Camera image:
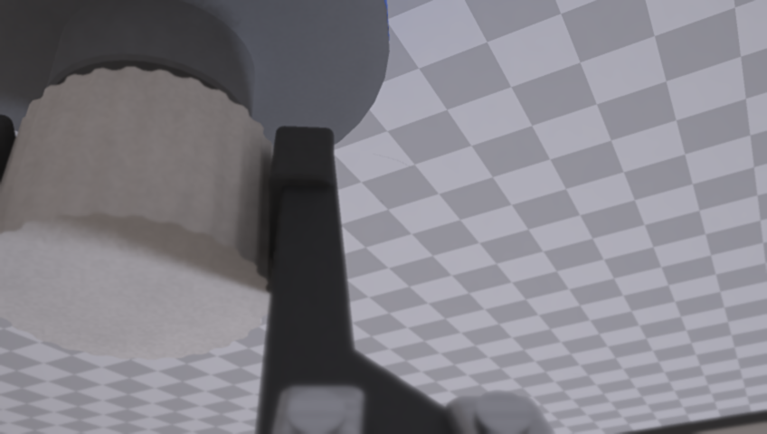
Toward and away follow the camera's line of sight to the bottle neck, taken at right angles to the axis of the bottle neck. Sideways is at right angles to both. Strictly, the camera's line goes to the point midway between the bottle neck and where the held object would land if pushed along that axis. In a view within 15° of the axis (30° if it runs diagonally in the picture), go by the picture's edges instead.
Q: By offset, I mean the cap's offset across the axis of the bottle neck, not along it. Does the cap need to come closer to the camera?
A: No.
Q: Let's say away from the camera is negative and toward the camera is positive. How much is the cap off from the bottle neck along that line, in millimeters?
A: +2 mm
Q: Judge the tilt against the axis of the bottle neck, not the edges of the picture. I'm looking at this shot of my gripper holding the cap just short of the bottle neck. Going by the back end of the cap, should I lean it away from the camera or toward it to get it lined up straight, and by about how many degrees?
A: Away from the camera, 5°
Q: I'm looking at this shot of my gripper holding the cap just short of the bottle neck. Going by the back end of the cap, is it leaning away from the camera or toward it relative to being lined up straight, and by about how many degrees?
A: Toward the camera, 5°
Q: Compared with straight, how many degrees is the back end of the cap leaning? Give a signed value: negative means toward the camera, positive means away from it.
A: -5°
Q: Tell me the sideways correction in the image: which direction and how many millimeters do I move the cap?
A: Left, 1 mm
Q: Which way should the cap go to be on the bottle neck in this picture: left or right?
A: left
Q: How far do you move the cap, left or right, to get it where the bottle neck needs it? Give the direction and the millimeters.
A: 1 mm left
